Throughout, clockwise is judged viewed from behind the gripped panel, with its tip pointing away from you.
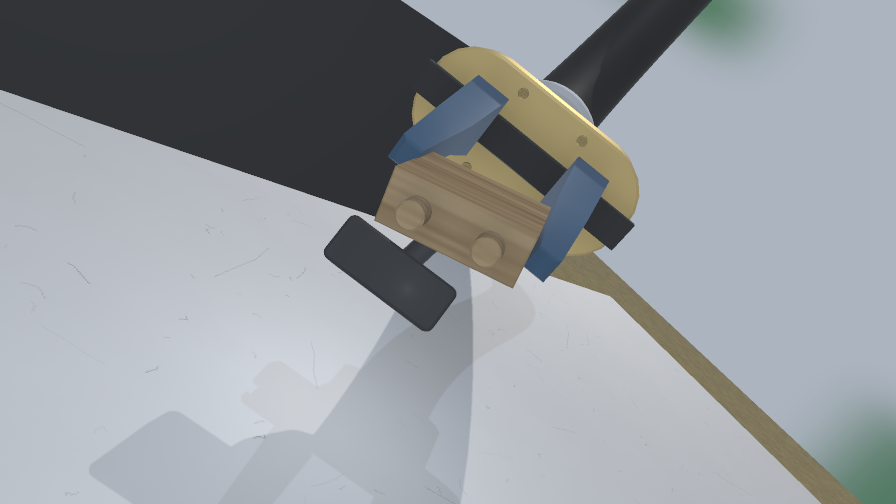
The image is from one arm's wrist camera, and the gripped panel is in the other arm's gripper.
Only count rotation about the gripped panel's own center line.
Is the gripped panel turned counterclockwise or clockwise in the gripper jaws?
Clockwise
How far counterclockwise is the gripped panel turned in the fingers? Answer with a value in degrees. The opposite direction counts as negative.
-14
